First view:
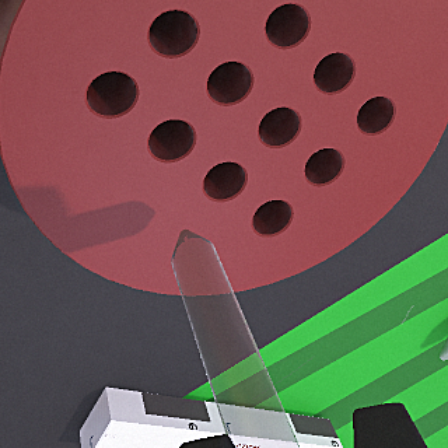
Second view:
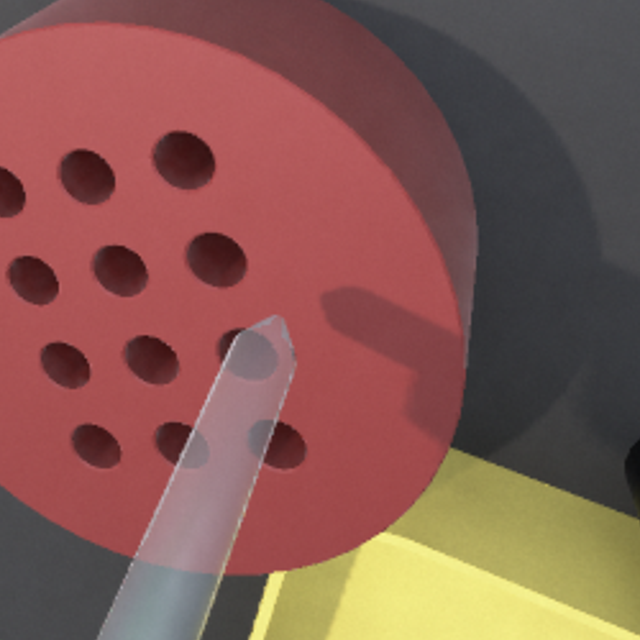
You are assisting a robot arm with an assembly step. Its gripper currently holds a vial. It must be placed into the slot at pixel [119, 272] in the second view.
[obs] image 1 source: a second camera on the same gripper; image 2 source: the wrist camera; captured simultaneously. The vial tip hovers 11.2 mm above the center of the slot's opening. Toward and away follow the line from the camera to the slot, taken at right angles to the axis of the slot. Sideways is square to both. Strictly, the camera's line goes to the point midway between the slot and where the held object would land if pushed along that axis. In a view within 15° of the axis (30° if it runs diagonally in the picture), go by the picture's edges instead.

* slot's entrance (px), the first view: [279, 127]
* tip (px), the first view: [185, 233]
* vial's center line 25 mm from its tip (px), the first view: [212, 308]
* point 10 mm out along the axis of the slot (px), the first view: [294, 148]
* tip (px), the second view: [277, 321]
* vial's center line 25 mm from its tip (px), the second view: [233, 429]
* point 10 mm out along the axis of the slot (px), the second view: [98, 301]
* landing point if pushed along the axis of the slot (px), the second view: [292, 284]
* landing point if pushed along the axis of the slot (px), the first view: [174, 205]

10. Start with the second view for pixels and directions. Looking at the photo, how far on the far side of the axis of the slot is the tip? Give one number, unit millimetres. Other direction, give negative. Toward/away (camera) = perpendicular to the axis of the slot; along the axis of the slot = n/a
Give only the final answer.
-16.7

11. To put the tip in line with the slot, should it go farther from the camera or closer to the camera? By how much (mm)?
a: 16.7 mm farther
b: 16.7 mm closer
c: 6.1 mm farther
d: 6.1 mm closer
a

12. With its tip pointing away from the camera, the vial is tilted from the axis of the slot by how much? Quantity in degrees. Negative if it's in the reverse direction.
-3
